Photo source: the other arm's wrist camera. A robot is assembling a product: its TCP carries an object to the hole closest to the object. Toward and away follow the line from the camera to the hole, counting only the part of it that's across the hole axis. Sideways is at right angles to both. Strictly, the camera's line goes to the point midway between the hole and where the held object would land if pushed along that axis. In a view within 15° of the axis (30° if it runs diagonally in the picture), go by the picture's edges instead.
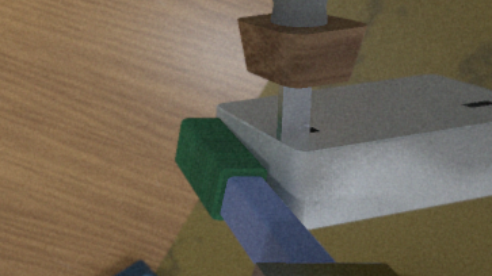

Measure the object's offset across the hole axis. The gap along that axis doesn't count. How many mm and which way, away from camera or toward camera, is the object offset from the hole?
4.5 mm toward the camera.

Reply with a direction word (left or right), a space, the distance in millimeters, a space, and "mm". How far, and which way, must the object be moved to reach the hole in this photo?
right 1.2 mm
